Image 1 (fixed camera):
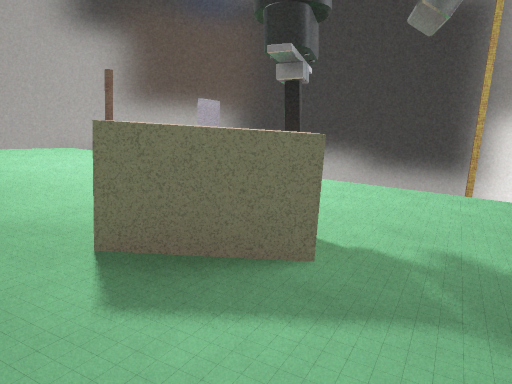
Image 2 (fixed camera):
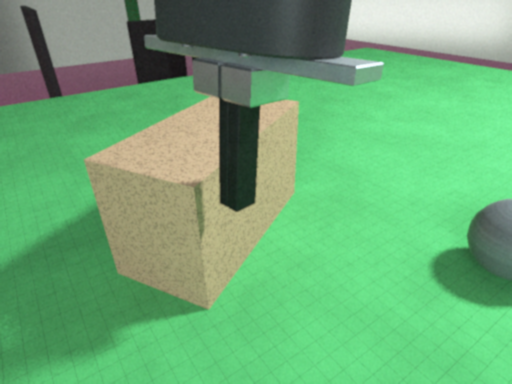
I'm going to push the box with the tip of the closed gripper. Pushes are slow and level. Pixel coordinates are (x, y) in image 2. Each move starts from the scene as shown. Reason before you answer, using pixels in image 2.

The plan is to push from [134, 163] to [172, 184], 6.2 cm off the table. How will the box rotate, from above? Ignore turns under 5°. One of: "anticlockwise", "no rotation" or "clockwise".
Center of mass: [215, 180]
Looking along the push, its line passes 4.2 cm right of the center of mass.
Pushing on the right turns it counterclockwise.
Answer: anticlockwise

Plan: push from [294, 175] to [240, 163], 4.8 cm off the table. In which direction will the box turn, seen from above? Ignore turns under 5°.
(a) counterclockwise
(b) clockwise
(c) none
Center of mass: [215, 180]
Looking along the push, its line passes 3.0 cm right of the center of mass.
Pushing on the right turns it counterclockwise.
Answer: a
